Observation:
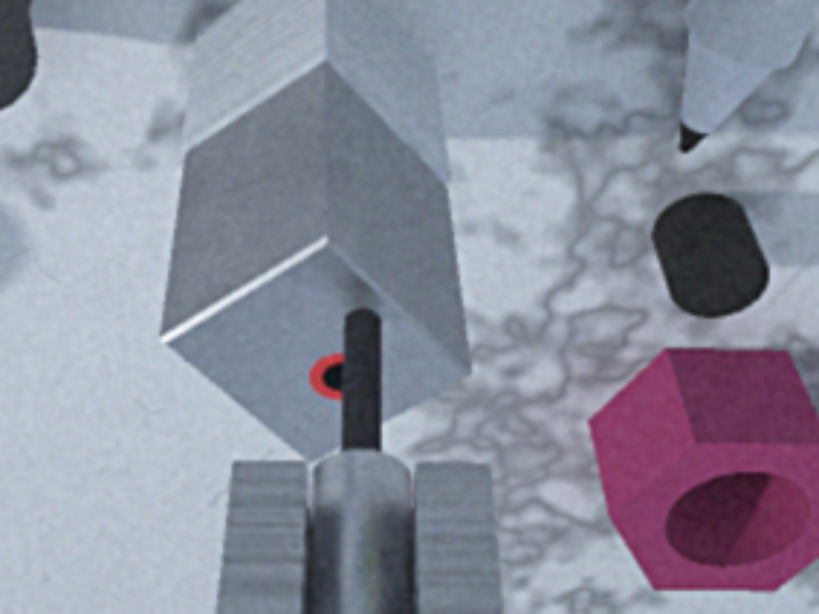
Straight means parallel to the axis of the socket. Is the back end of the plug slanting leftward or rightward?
It slants leftward.
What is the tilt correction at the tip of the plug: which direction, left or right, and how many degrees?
Left, 2.4°
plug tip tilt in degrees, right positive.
2.4
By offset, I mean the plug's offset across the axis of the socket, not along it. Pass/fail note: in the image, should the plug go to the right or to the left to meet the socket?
To the left
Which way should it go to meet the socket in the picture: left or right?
Left
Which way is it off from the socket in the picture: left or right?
Right
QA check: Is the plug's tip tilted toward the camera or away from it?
The tip is tilted 8.2° toward the camera.
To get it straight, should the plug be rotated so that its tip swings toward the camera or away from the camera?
Away from the camera
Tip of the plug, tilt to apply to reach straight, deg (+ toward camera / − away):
-8.2°
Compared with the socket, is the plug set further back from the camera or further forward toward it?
Further forward
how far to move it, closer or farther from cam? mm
farther, 10.5 mm
